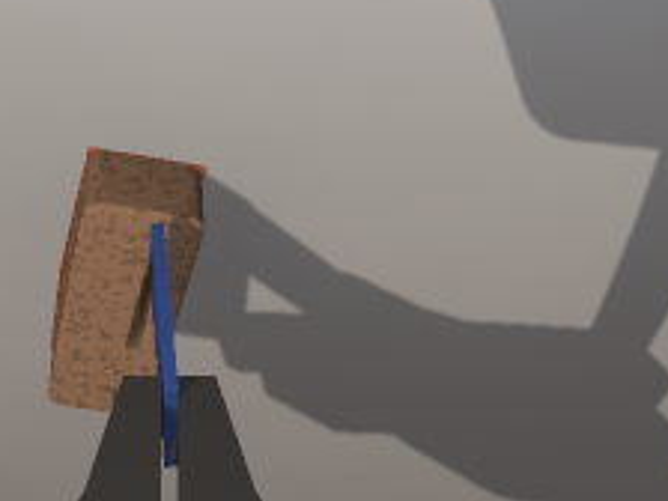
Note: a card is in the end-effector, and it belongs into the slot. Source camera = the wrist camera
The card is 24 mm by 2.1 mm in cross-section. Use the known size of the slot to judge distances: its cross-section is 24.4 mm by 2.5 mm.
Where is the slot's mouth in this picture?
(144, 304)
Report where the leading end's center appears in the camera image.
(157, 268)
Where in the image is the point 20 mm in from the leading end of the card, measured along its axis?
(165, 366)
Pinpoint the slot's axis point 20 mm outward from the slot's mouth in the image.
(143, 386)
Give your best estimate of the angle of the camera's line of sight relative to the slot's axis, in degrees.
44
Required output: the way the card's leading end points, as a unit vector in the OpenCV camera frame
[-0.07, -0.87, 0.49]
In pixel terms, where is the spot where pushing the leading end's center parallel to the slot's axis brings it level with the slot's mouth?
(157, 253)
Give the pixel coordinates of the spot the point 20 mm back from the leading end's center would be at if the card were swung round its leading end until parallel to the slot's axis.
(157, 353)
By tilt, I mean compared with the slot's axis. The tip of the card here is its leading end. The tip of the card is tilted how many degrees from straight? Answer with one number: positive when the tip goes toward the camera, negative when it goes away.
+9°
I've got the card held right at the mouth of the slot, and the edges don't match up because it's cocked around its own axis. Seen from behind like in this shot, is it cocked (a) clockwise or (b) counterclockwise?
b
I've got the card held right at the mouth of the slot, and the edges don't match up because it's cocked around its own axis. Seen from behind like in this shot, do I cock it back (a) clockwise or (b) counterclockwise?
a
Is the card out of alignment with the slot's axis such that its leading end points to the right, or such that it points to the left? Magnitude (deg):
4 degrees left
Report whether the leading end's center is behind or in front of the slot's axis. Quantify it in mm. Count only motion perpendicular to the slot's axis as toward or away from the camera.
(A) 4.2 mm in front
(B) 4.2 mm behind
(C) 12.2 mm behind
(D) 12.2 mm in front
D
